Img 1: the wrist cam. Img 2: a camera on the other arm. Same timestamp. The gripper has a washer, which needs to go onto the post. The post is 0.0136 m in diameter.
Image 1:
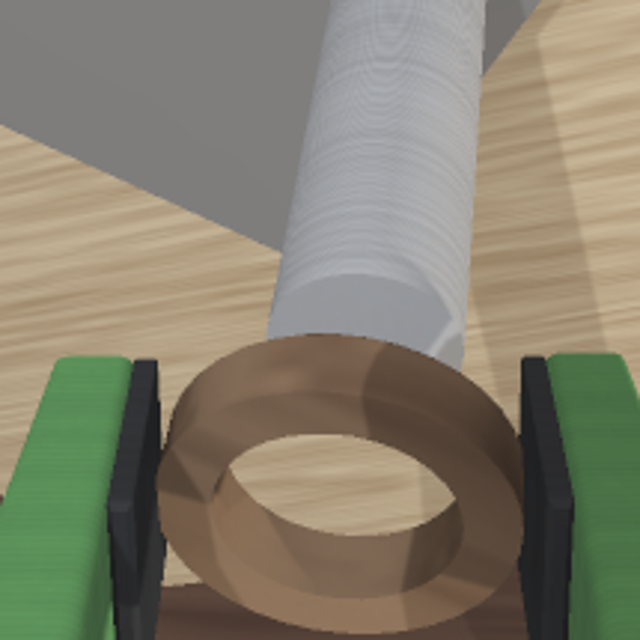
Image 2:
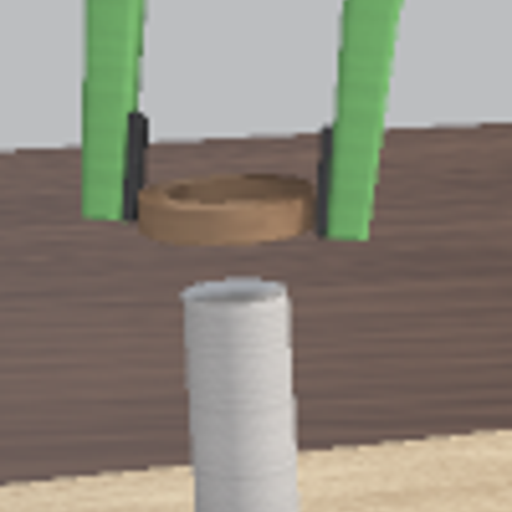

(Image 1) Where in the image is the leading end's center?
(345, 457)
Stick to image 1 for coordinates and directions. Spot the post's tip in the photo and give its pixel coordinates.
(364, 345)
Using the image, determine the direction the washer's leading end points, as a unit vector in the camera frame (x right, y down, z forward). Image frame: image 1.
[0.11, -0.54, 0.83]
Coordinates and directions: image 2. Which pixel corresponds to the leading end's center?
(227, 227)
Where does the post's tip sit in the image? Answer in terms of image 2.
(234, 291)
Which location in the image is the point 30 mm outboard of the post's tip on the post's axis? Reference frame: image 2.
(222, 66)
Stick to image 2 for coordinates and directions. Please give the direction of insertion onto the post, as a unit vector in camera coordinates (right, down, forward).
[0.08, 0.99, 0.14]
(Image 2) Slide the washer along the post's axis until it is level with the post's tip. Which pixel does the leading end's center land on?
(231, 293)
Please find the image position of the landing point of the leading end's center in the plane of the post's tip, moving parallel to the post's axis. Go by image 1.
(358, 352)
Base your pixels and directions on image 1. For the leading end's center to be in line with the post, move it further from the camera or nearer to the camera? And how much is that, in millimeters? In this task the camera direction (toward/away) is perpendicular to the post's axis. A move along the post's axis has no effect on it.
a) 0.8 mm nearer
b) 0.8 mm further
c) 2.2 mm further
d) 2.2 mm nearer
a
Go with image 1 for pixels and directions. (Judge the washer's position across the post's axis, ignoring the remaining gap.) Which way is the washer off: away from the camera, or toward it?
away
